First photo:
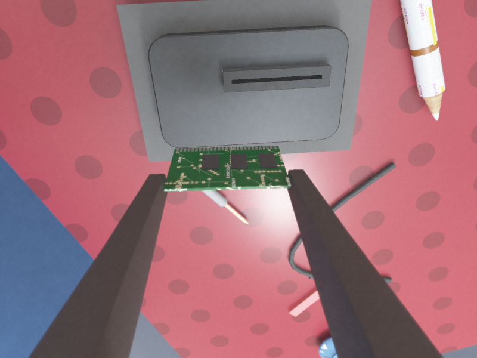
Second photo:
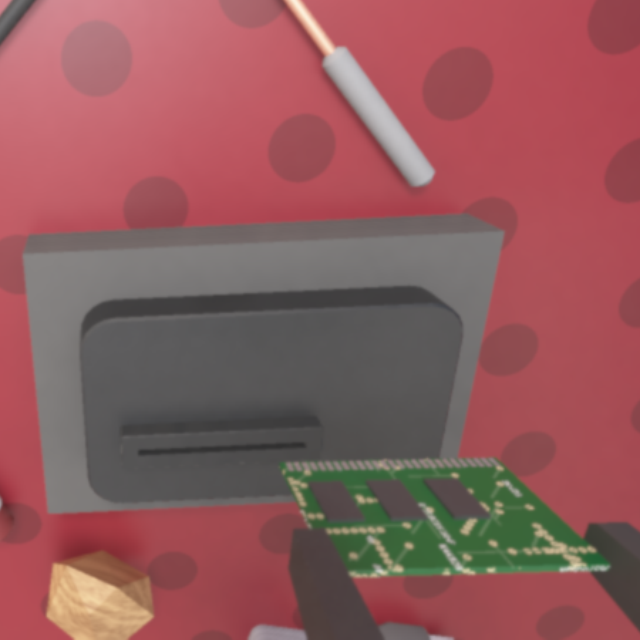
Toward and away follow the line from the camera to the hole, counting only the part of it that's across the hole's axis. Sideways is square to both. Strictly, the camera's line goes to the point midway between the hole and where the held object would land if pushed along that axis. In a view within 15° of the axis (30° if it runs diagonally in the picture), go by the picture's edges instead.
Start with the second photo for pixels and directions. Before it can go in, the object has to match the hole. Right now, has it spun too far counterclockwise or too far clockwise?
clockwise
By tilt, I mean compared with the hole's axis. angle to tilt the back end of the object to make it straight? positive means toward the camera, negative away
-3°
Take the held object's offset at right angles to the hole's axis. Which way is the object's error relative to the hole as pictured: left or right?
Right
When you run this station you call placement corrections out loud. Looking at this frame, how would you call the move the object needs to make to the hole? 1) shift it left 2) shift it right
1
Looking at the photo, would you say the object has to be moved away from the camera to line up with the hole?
Yes
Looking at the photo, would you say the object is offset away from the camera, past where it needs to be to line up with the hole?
No
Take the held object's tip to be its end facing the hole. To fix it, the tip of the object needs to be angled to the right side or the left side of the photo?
It needs to be angled to the right side.
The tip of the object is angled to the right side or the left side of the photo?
It is angled to the left side.
